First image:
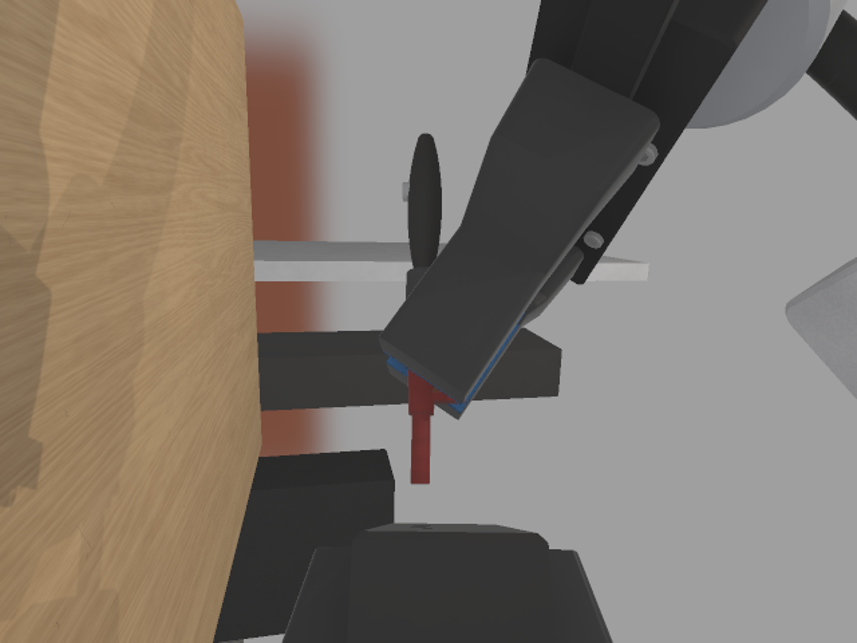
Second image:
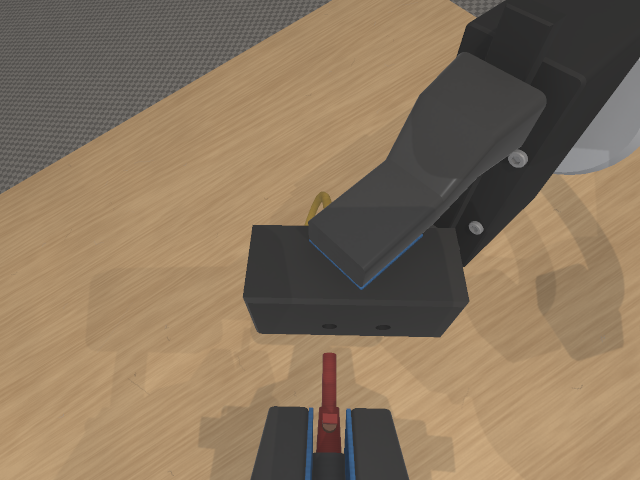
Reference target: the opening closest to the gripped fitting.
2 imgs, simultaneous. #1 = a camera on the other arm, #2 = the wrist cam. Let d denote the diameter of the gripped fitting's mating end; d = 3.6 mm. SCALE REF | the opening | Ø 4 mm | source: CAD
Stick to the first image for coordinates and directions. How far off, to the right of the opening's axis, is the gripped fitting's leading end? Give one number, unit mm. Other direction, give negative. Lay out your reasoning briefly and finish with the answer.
Leading end at x=420, y=483, opening at x=424, y=525
Gap along the axis ≈ 7.2 mm
Pushed straight in, it lands at x=419, y=525
Its miss has a component of 4.7 px left
Scale that way ≈ 5.55 px/mm
Offset = 4.7 / 5.55 = 0.8 mm
Answer: -0.8
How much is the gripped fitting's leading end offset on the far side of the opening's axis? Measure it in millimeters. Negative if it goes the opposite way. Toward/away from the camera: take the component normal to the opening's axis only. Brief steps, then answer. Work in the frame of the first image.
The first image: leading end at x=420, y=483, opening at x=424, y=525
The second image: leading end at x=329, y=354, opening at x=329, y=326
Let g be the gap along the axis, d the offset away from the first image's camera, and s the offset to the right in the first image
s ≈ -0.8 mm
In the first image it looks 7.2 mm out along the axis: 1.0 g + 0.02 d = 7.2
In the second image it looks 0.1 mm across the axis (right is positive): -1.0 d - 0.01 s = 0.1
Solving: g = 7.2 mm, d = -0.1 mm
Answer: -0.1
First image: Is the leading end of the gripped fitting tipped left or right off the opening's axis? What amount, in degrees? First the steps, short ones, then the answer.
Leading end at x=420, y=483
50 mm back along its center line: x=424, y=243
If it were straight, that would be at x=424, y=243
The difference has a component of 0.0 px left
At about 4.6 px/mm, that's 0.0 / 4.6 = 0.0 mm
Its back end leans asin(0.0 / 50) = 0° that way
Answer: 0°
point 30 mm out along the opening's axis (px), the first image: x=426, y=364
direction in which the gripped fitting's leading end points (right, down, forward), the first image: [-0.01, 0.94, -0.34]
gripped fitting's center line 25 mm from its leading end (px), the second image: x=328, y=466
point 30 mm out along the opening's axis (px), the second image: x=328, y=455
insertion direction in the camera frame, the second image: [0.02, -0.85, 0.53]
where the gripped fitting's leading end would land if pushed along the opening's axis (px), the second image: x=329, y=327
